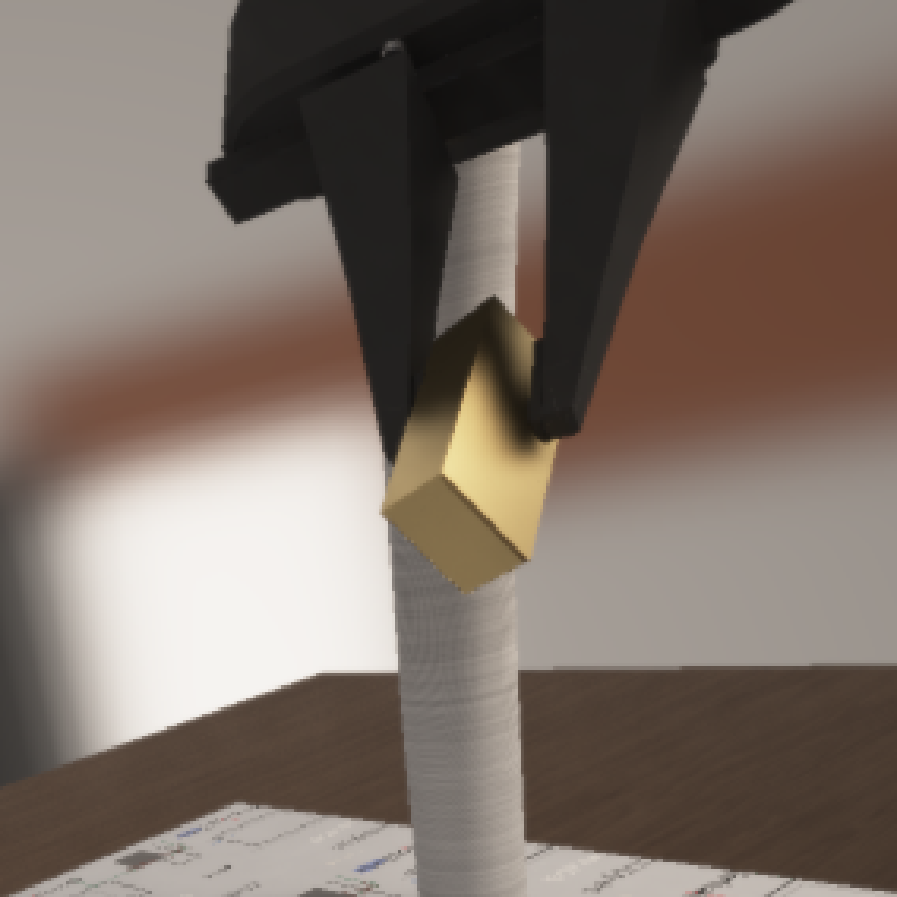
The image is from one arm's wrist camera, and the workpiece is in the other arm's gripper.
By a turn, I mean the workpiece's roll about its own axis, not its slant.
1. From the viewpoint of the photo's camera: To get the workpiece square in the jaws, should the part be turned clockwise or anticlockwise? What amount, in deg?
clockwise, 25°
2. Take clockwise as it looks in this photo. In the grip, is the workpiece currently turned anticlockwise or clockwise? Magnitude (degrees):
anticlockwise, 25°
